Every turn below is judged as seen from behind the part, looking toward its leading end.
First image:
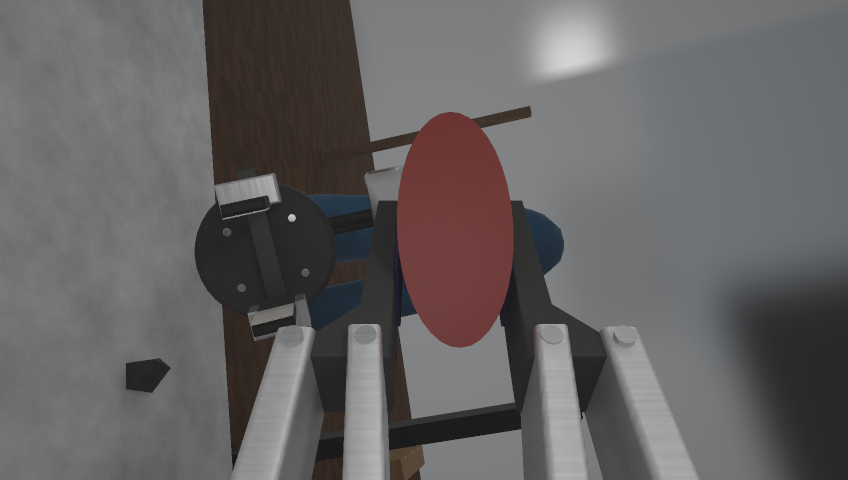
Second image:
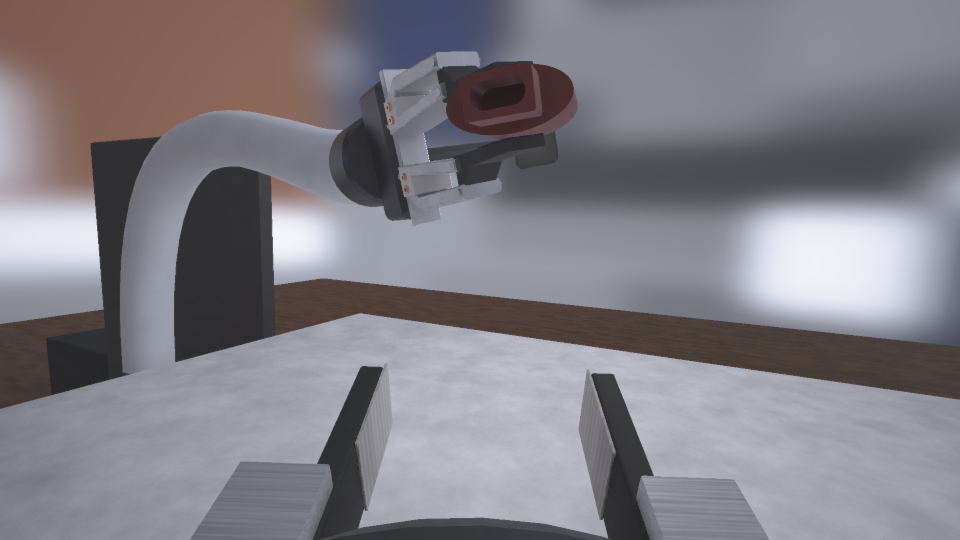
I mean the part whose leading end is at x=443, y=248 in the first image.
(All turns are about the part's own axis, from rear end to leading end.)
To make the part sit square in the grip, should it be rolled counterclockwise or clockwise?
clockwise
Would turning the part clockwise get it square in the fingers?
yes
